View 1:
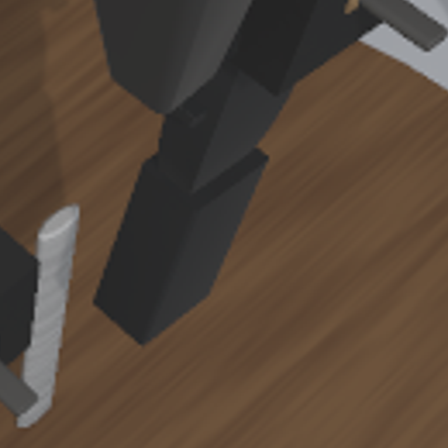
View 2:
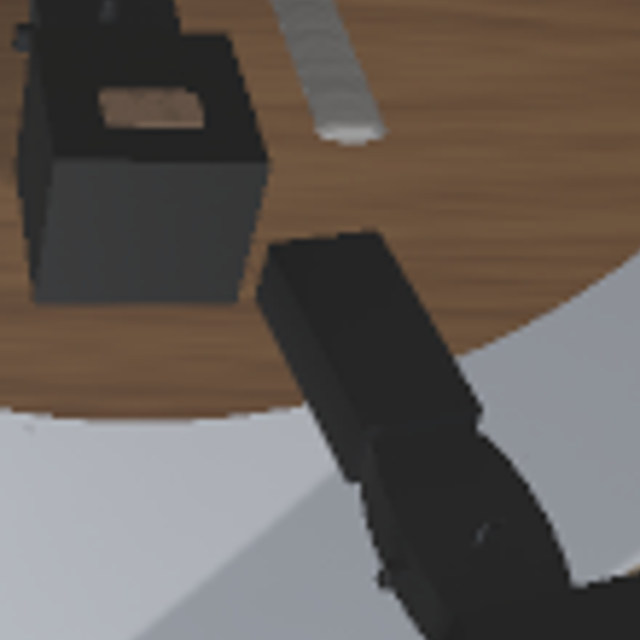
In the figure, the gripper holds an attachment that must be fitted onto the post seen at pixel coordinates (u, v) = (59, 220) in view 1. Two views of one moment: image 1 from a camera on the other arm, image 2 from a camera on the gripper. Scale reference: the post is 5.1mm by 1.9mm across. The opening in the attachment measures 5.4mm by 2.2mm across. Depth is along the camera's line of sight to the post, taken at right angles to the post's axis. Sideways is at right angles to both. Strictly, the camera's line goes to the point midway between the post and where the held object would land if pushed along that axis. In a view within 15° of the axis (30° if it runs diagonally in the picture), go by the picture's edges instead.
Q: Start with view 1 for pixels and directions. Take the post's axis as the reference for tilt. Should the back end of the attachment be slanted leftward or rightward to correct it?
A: It should be slanted leftward.
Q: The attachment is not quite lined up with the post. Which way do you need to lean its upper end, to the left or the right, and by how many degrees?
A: To the left, 6°
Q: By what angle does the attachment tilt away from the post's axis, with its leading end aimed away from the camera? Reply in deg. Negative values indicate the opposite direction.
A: -8
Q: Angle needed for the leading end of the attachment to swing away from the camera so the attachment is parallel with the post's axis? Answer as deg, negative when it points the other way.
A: 8
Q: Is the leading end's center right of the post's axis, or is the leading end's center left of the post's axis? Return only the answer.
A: Right
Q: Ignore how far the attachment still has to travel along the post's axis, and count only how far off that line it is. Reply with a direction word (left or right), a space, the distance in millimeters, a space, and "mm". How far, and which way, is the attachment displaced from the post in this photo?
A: right 9.0 mm
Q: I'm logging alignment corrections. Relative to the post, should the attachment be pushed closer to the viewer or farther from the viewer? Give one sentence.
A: It should be pushed farther from the viewer.
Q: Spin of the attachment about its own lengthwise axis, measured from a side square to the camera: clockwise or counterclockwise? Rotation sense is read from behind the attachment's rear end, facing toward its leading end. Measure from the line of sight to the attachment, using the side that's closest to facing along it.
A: Clockwise
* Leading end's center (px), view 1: (150, 299)
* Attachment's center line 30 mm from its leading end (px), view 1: (247, 57)
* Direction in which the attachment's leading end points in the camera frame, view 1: [-0.12, 0.68, 0.72]
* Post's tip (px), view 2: (353, 134)
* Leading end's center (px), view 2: (315, 262)
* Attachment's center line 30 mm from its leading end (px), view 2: (485, 582)
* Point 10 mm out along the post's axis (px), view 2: (388, 229)
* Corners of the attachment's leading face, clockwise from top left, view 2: (267, 239), (379, 226), (360, 284), (251, 298)
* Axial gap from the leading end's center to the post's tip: 1.0 mm
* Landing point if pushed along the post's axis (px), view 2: (312, 253)
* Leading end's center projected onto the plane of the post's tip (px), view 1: (149, 305)
